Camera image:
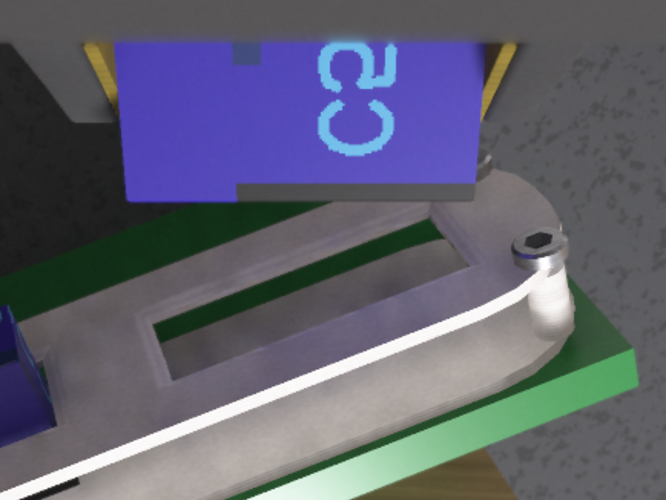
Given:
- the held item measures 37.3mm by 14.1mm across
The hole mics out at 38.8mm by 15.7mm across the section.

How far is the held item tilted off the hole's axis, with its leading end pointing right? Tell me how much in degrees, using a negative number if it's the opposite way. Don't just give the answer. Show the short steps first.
Leading end at (300, 176)
10 mm back along its center line: (300, 88)
If it were straight, that would be at (276, 94)
The difference has a component of 25.1 px right
At about 9.36 px/mm, that's 25.1 / 9.36 = 2.7 mm
Its back end leans asin(2.7 / 10) = 16° that way, so its leading end points left
Answer: -16
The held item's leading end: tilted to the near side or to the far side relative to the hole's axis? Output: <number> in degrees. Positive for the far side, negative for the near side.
-3
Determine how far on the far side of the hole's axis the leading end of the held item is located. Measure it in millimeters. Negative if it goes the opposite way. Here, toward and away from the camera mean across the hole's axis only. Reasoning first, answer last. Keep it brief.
Leading end at (300, 176), hole at (303, 287)
Gap along the axis ≈ 19.1 mm
Pushed straight in, it lands at (342, 315)
Its miss has a component of 37.9 px to the near side
Scale that way ≈ 4.35 px/mm
Offset = 37.9 / 4.35 = 8.7 mm
Answer: -8.7
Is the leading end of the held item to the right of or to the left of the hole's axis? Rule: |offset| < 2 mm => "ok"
Right
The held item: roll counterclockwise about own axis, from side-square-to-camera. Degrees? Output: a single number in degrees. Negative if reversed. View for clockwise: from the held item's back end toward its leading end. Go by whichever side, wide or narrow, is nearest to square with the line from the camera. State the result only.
0
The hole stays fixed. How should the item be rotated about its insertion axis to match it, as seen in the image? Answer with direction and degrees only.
counterclockwise 15 degrees
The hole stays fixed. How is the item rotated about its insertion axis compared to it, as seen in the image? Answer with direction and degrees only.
clockwise 15 degrees
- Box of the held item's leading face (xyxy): [126, 151, 473, 203]
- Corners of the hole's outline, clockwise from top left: (147, 313), (426, 206), (468, 260), (170, 375)
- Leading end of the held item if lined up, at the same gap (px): (260, 152)
